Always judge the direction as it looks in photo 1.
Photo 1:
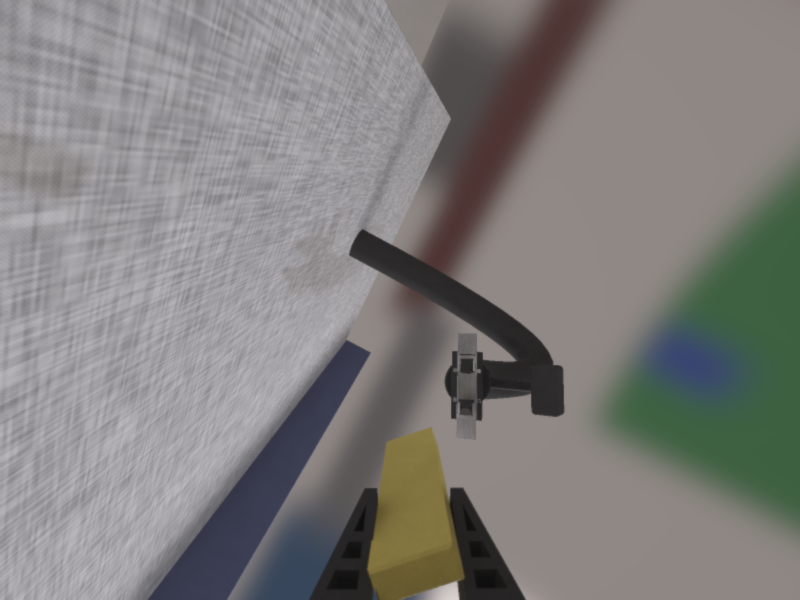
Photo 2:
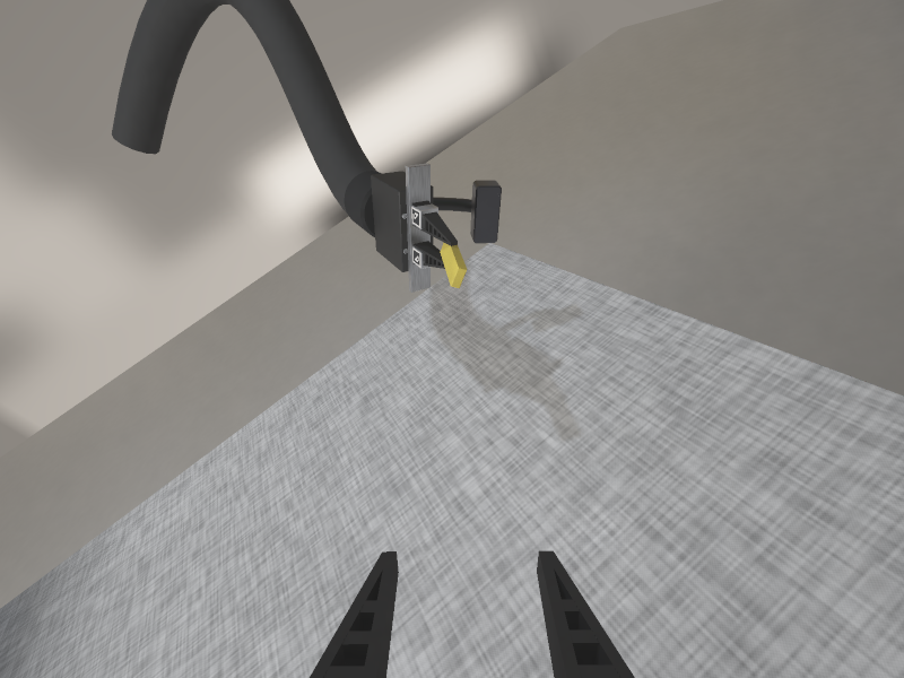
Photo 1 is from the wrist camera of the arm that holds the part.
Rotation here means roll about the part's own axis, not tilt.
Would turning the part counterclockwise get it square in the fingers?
No
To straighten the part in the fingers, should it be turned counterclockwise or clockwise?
Clockwise
